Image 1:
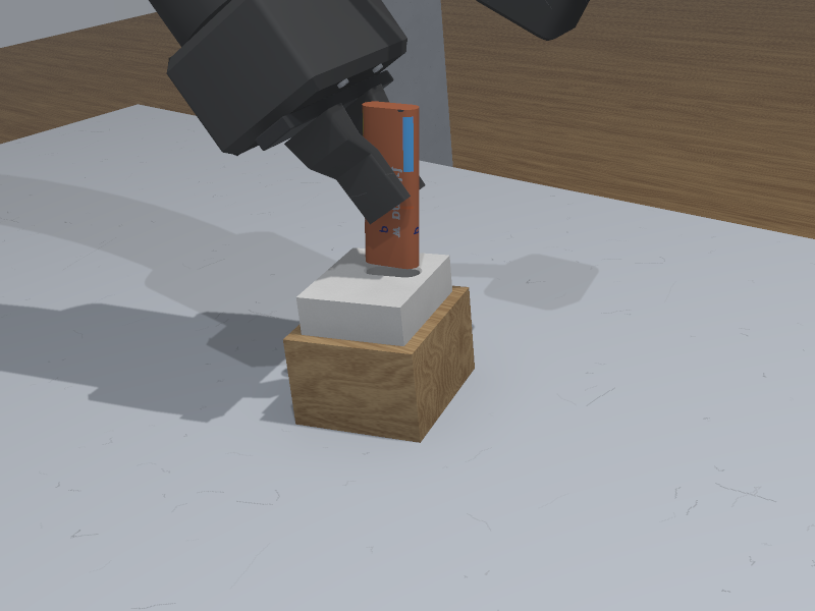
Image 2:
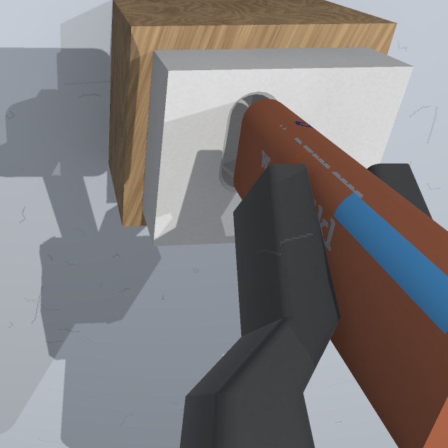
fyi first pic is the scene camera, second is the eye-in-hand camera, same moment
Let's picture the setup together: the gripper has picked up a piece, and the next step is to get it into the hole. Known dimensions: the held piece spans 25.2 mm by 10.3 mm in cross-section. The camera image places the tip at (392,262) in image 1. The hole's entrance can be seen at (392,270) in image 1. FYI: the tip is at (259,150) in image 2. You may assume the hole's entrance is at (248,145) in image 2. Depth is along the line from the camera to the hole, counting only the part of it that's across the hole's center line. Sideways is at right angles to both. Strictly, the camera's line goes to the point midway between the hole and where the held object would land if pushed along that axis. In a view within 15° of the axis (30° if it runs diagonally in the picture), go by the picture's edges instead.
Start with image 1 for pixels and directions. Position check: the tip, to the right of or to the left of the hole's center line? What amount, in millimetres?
0.2 mm right

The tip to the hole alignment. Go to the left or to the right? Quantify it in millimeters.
0.2 mm left

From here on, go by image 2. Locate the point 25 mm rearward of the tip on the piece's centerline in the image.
(303,200)

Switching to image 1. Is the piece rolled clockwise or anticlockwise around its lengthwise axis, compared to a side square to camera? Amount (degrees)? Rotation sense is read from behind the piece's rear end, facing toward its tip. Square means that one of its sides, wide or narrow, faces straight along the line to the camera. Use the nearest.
24 deg clockwise

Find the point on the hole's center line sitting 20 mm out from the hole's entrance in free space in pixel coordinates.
(388,228)

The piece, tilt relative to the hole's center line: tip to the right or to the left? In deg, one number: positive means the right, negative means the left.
-5

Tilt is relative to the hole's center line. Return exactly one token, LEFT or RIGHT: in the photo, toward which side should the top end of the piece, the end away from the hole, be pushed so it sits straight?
LEFT

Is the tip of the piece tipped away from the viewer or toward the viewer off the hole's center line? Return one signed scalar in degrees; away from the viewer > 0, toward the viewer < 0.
-1

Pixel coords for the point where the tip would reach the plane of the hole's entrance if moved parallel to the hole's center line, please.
(393,271)

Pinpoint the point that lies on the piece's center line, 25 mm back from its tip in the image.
(391,208)

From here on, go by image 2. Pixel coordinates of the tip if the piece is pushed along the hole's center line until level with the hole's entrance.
(252,142)

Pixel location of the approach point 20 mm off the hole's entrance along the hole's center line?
(283,186)

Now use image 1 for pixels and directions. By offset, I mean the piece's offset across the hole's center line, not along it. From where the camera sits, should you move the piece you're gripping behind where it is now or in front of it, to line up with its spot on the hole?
Behind

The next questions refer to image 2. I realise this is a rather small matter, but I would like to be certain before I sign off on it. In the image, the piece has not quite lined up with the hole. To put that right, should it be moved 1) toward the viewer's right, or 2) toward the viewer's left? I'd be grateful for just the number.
2

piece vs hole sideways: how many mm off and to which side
1.1 mm, right

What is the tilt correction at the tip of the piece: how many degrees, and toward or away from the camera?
5° toward the camera

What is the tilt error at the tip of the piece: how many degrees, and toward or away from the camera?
5° away from the camera
